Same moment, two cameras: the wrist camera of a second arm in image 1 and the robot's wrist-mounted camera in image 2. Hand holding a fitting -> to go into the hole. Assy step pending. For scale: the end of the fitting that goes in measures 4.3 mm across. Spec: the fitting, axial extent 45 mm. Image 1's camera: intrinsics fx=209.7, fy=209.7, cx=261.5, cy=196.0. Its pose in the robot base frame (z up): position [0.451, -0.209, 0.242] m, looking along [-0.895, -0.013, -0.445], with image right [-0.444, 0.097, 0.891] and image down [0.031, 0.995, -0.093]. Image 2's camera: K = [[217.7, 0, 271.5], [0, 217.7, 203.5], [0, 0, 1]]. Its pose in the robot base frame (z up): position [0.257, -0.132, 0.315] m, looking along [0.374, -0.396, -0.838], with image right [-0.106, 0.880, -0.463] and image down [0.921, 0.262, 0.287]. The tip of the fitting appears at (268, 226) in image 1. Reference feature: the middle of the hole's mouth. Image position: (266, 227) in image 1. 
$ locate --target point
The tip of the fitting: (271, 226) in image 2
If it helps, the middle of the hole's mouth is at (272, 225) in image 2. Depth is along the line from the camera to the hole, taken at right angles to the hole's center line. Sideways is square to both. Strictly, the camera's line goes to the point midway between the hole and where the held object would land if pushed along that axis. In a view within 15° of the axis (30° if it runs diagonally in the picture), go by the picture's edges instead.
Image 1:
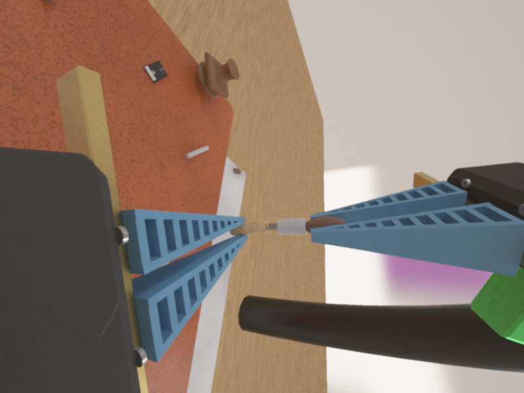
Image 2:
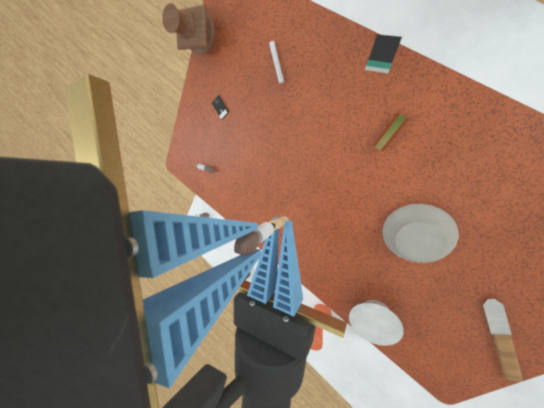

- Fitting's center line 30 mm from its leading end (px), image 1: (318, 226)
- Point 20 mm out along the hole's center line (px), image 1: (298, 224)
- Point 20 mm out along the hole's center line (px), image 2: (259, 231)
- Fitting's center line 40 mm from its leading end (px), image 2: (242, 245)
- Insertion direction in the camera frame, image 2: [0.44, -0.09, 0.89]
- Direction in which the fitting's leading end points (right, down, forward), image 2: [0.42, -0.19, 0.89]
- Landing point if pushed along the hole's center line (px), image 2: (272, 225)
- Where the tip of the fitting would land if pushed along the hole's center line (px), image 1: (266, 227)
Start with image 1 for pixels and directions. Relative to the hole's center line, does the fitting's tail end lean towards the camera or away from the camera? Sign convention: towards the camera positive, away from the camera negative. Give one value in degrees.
5
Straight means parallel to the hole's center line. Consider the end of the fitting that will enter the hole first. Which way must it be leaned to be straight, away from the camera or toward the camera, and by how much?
Toward the camera, 5°
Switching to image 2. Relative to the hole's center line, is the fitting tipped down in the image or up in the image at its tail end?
Down
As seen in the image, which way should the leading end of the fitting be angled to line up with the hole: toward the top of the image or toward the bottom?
bottom
